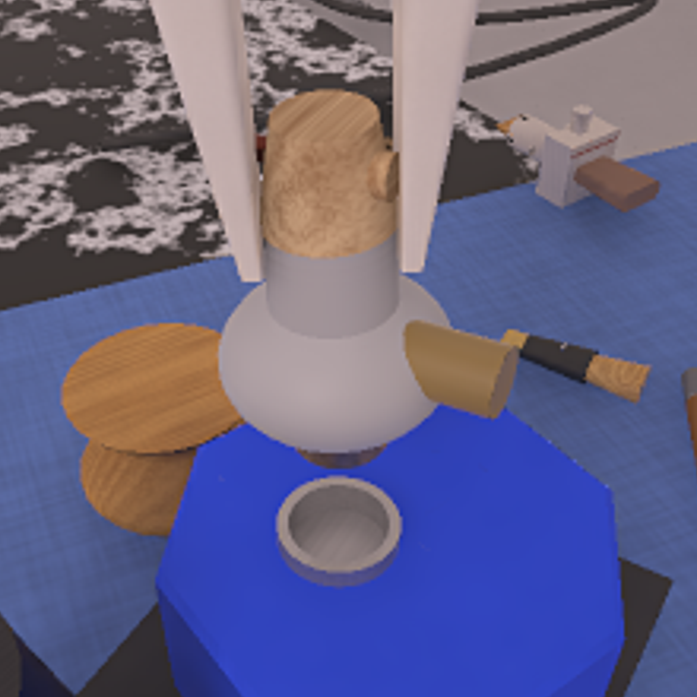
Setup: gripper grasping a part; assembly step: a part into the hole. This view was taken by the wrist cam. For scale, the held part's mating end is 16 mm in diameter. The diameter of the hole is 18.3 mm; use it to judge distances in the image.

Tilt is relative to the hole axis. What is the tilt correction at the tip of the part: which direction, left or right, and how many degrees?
Left, 3°
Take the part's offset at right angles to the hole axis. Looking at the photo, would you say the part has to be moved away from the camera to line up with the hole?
Yes
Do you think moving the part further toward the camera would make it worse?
Yes
